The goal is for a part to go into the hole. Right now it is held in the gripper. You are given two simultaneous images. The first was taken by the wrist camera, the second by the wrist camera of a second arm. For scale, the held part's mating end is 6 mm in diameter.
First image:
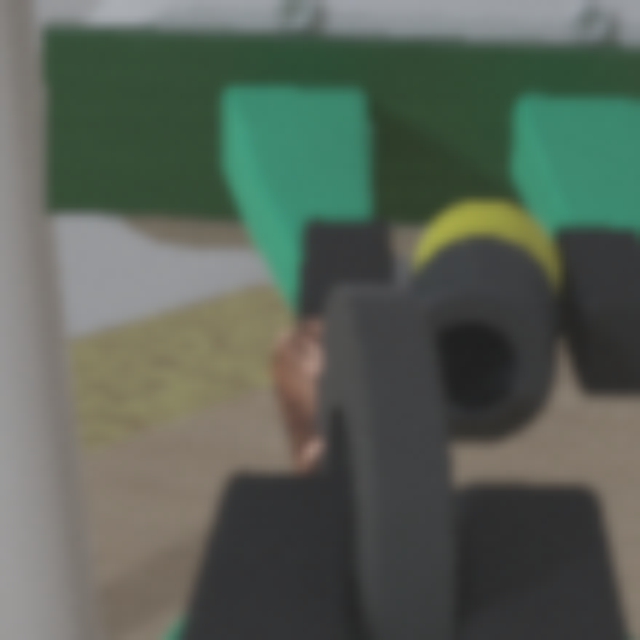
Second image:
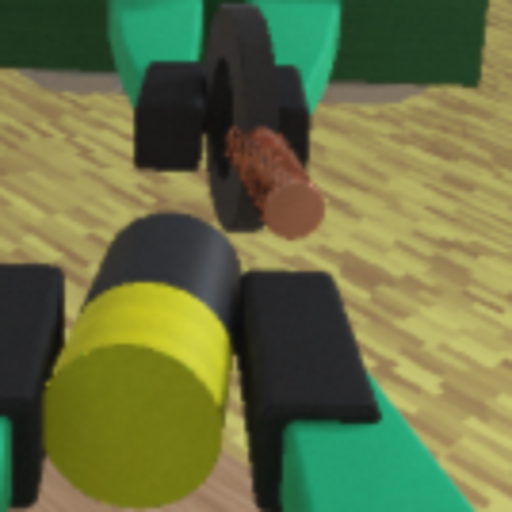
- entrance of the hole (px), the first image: (472, 369)
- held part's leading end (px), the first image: (314, 362)
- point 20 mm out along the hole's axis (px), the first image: (454, 485)
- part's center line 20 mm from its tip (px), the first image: (354, 481)
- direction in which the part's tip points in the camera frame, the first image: [-0.19, -0.26, 0.95]
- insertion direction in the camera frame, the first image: [0.06, -0.28, 0.96]
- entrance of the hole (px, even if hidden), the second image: (172, 276)
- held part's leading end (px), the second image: (294, 211)
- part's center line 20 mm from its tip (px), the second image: (251, 140)
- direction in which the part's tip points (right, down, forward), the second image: [0.13, 0.31, -0.94]
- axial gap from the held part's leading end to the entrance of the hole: 9.1 mm
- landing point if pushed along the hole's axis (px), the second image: (293, 250)
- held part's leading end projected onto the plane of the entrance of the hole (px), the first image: (332, 318)
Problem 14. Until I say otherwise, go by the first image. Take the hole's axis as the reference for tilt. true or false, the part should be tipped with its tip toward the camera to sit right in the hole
true
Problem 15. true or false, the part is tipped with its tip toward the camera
false
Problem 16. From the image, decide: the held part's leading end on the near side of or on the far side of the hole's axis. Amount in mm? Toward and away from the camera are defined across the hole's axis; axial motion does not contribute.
1.0 mm to the near side
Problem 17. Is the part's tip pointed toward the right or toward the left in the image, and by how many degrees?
Toward the left, 14°
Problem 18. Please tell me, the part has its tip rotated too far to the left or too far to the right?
Too far to the left.
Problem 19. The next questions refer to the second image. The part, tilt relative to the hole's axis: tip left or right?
right
